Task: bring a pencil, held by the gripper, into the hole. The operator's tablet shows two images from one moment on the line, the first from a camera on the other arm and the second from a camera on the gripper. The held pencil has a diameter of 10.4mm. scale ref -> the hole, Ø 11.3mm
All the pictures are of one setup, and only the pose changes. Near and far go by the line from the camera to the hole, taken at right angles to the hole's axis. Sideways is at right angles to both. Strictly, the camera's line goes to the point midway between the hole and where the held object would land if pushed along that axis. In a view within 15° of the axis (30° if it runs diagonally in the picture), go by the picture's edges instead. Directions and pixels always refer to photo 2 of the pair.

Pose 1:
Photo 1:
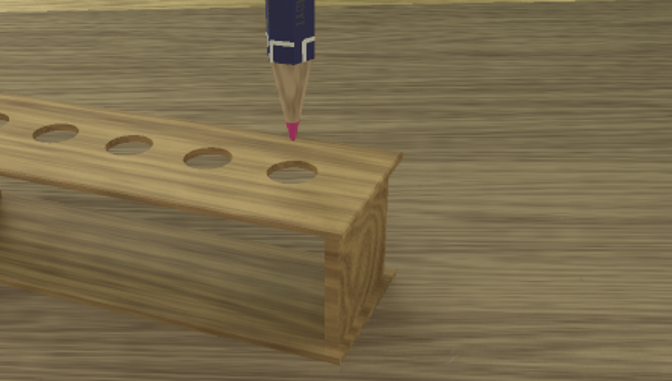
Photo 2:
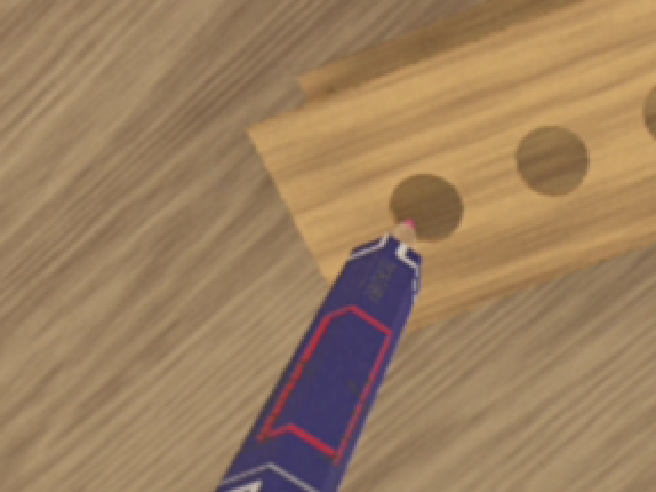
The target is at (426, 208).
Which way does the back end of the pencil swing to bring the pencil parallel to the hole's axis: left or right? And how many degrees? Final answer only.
0°

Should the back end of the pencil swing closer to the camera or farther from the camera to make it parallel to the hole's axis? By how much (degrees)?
Farther, 1°

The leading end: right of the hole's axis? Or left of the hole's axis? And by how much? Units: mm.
Left, 1 mm

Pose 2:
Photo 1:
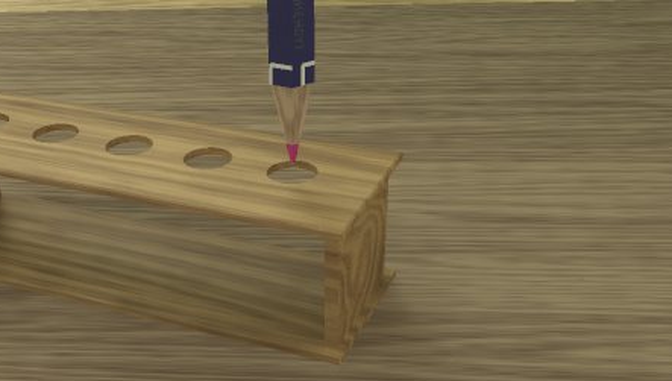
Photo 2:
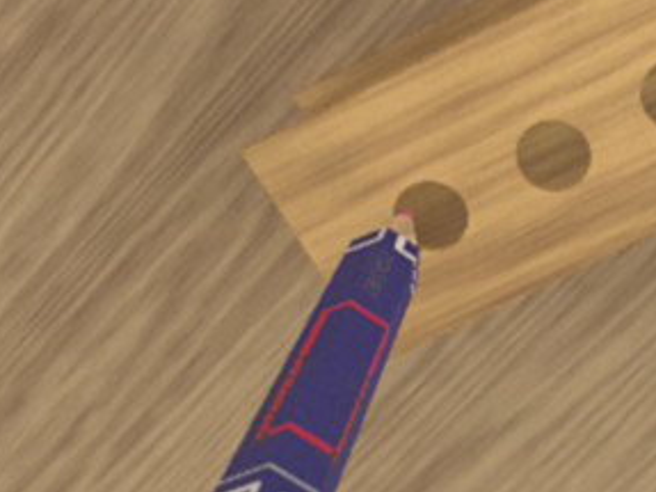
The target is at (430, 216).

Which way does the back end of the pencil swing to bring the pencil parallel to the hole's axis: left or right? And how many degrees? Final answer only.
0°

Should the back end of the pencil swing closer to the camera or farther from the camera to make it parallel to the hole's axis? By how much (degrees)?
0°

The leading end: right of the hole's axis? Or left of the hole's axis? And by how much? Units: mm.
Left, 3 mm

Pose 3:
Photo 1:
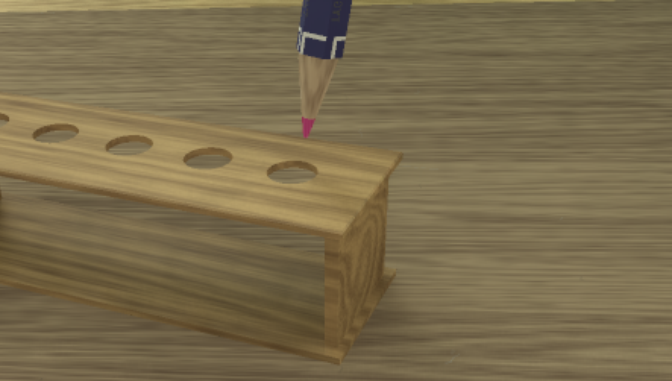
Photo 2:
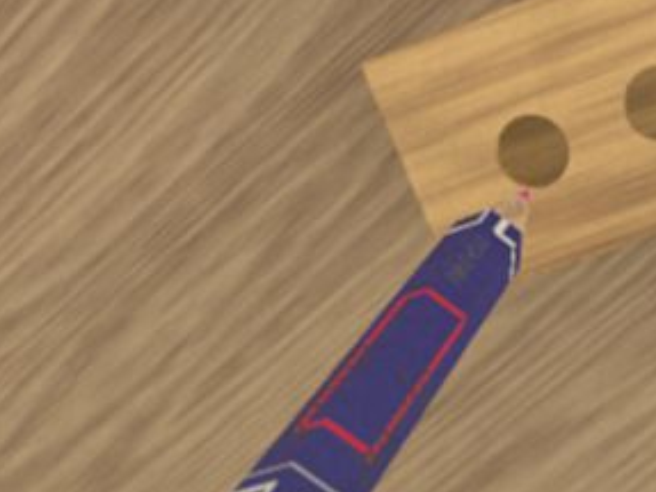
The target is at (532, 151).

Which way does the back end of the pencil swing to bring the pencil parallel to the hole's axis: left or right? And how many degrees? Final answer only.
Right, 3°

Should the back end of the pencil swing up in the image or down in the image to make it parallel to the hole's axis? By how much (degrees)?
Up, 11°

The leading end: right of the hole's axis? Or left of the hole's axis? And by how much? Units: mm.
Right, 1 mm

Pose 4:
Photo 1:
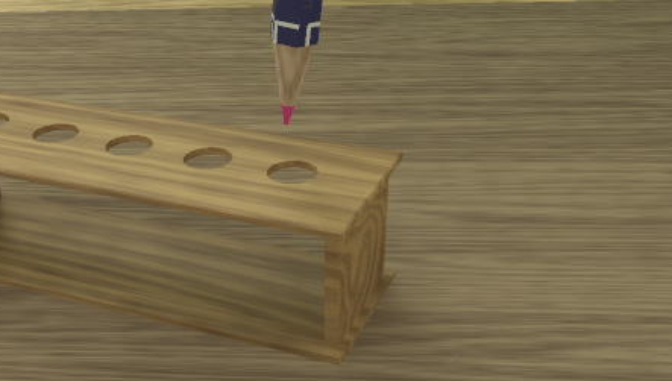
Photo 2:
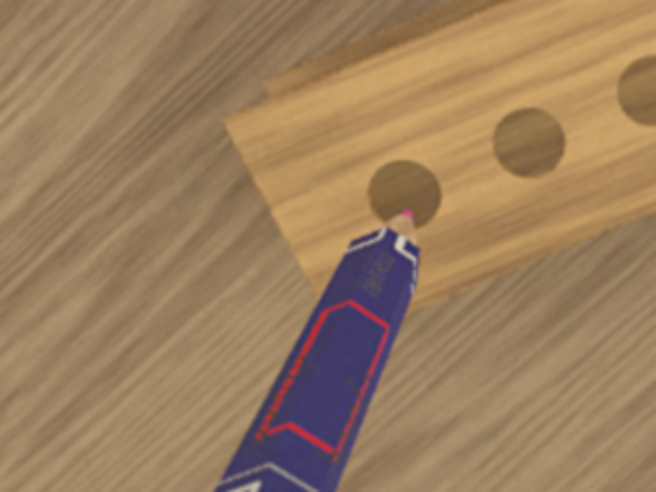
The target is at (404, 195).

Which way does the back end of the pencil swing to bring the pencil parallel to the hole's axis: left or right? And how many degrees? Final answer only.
Right, 2°

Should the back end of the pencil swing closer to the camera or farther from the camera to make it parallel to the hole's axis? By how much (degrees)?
Closer, 6°

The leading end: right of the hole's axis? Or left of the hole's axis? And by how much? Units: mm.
Right, 1 mm

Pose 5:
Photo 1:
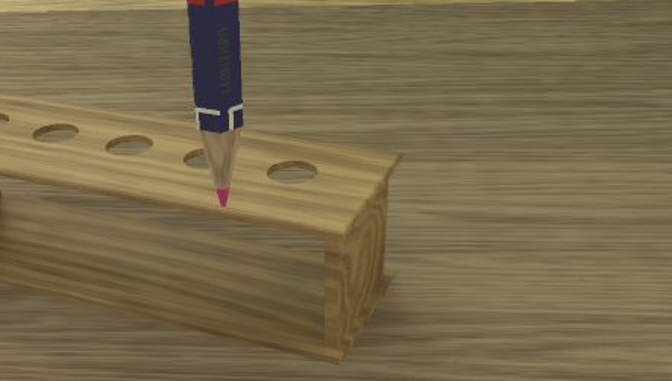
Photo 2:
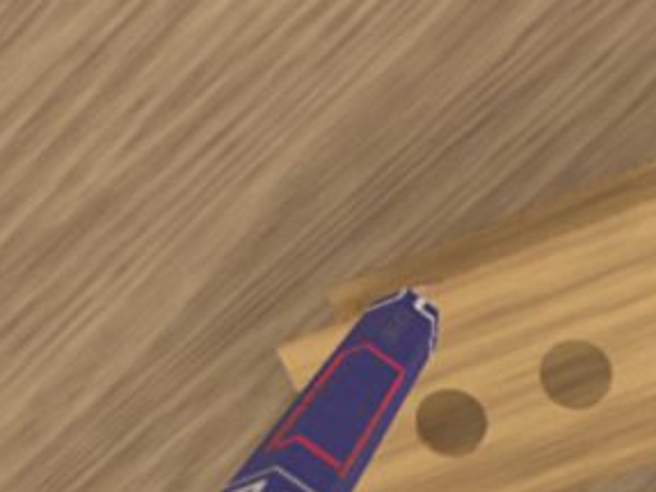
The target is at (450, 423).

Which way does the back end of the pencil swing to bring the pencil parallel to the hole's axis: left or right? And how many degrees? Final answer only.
Right, 1°

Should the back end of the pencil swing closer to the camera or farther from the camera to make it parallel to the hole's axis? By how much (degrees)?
0°

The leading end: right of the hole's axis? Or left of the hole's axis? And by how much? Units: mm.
Left, 12 mm
